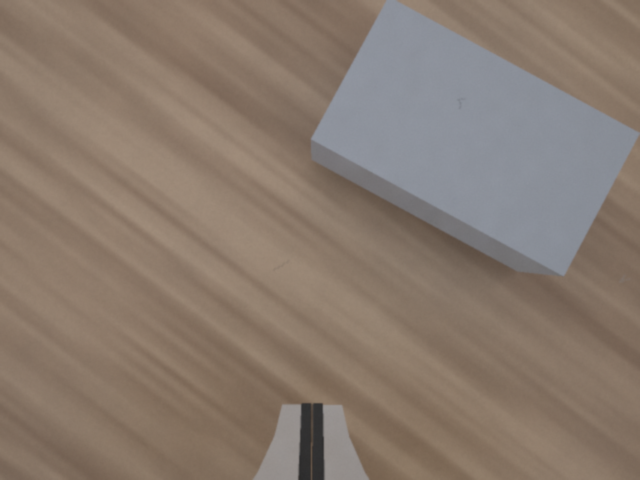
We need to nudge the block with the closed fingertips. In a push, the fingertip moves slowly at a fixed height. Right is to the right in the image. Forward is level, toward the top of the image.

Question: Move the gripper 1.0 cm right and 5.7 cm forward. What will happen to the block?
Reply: It slides, and turns clockwise by about 25° (seen from above).
